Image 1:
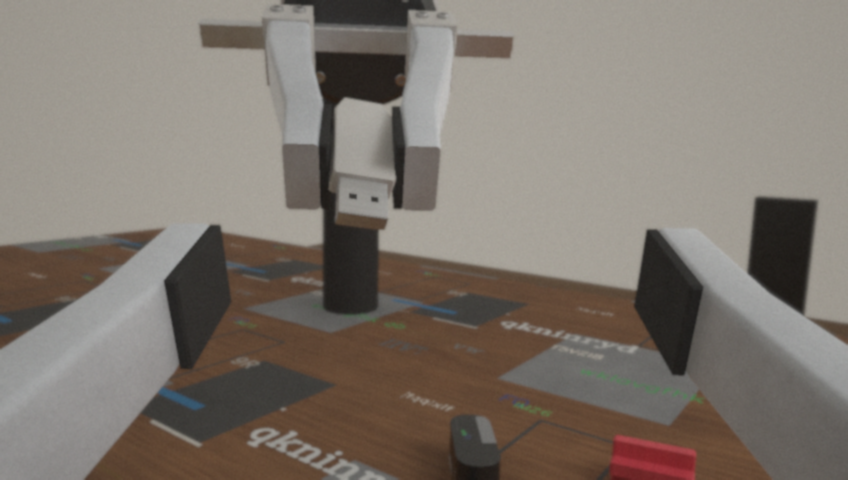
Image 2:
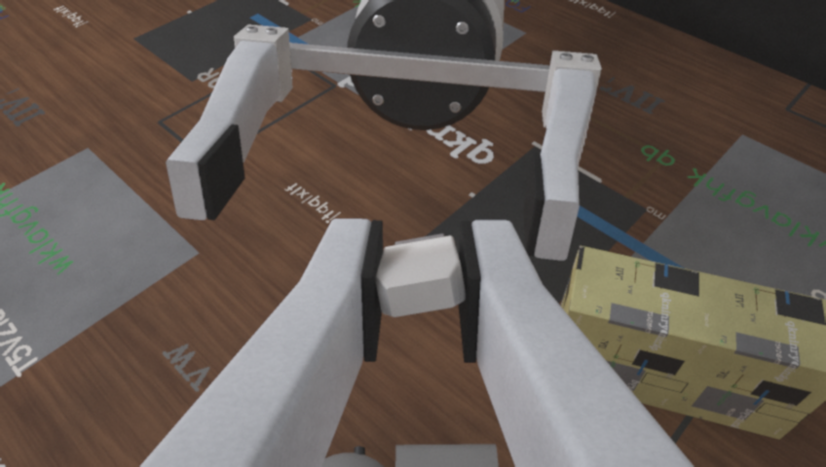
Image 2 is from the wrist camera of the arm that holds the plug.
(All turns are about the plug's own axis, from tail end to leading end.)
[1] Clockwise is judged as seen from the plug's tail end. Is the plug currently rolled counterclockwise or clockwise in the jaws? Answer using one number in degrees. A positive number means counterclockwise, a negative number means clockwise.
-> 11

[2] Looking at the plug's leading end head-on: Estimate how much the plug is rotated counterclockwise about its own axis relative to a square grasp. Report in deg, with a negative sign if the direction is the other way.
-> -11

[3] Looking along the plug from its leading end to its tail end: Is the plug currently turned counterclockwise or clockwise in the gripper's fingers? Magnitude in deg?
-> Clockwise, 11°
